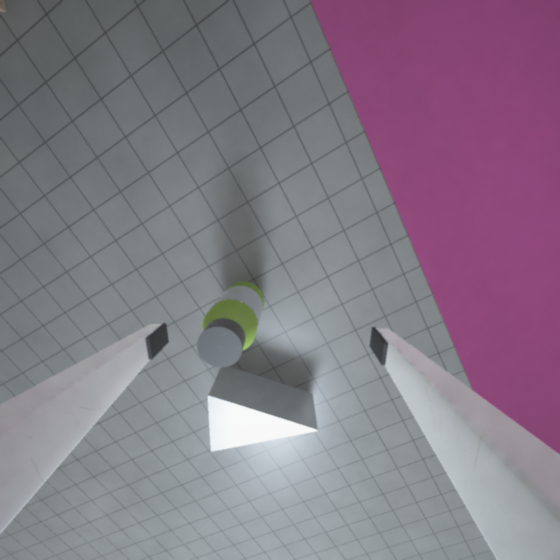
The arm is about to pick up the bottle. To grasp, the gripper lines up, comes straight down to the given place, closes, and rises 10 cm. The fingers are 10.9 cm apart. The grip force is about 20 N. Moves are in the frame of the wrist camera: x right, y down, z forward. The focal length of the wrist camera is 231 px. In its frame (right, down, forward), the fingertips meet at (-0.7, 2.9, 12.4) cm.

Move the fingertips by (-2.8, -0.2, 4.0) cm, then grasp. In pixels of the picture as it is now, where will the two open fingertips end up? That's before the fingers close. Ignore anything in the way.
(155, 317) and (307, 320)

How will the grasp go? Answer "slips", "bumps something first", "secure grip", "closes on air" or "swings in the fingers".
secure grip

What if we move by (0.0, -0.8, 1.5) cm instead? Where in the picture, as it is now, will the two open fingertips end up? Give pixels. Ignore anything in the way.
(180, 313) and (360, 316)

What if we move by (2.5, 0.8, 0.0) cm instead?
(213, 347) and (416, 351)

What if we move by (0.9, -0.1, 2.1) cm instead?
(197, 323) and (370, 326)

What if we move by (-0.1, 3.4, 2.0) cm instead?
(181, 379) and (355, 384)
